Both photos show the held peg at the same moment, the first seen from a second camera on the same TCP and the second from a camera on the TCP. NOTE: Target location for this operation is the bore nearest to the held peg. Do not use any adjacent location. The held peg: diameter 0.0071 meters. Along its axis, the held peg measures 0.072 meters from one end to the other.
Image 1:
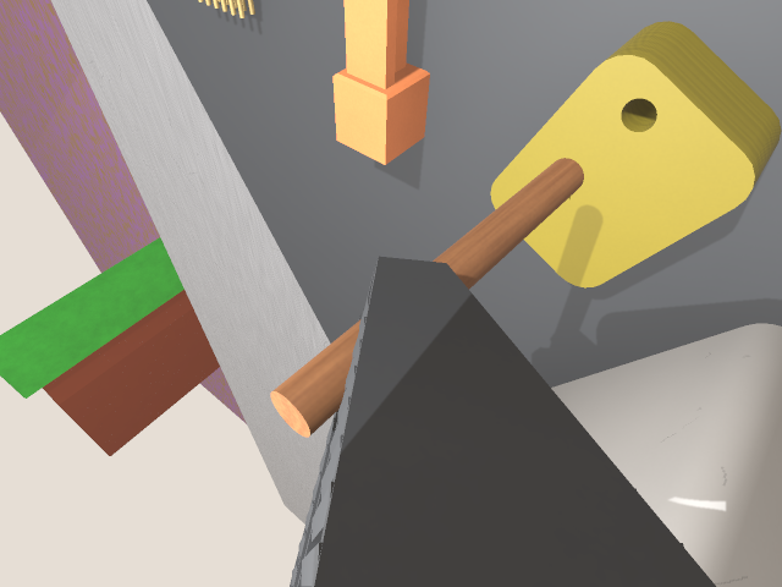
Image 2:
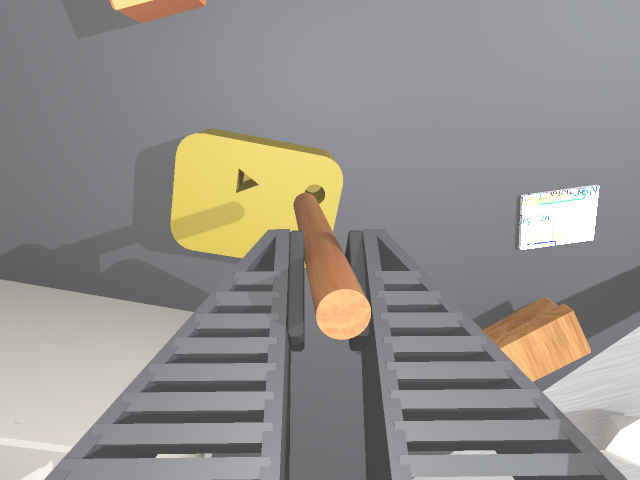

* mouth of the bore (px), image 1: (638, 115)
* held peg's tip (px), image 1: (566, 175)
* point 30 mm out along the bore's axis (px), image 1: (577, 181)
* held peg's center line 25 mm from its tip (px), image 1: (498, 234)
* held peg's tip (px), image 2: (305, 204)
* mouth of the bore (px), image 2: (314, 194)
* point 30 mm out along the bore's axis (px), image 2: (319, 217)
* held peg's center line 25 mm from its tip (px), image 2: (312, 225)
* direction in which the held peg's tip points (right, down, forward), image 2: [-0.09, -0.30, 0.95]
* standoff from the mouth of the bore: 25.4 mm
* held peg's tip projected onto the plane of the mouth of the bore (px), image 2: (304, 187)
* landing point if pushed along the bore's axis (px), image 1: (618, 122)

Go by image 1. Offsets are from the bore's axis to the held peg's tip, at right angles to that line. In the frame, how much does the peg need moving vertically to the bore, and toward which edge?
2.9 mm, toward the top edge

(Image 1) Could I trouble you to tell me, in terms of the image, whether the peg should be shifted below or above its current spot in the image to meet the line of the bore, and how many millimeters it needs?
Above, 2.9 mm

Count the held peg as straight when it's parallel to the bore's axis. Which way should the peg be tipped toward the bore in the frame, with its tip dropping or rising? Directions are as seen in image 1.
rising

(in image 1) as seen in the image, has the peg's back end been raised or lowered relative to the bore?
it's been raised.

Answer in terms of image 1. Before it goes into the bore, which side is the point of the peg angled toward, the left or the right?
It's angled toward the right.

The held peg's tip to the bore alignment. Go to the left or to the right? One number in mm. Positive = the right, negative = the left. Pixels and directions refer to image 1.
3.5

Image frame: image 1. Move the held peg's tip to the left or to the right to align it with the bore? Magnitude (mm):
3.5 mm right

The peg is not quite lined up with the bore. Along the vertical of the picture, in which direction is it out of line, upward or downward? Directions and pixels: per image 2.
Upward

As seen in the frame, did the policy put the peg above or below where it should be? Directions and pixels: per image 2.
Above
